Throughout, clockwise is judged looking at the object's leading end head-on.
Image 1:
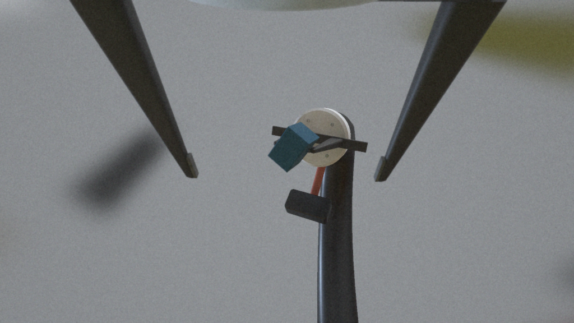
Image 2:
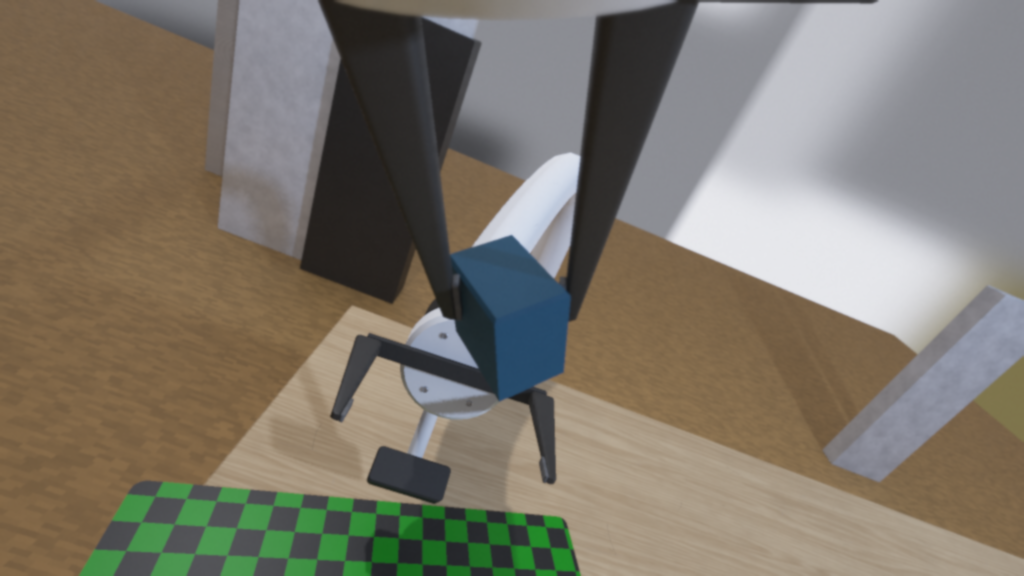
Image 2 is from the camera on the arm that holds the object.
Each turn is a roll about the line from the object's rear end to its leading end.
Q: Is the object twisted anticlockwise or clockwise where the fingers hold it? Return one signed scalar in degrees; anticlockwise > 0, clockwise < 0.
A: -30
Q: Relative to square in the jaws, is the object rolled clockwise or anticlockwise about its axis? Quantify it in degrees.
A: Clockwise, 30°
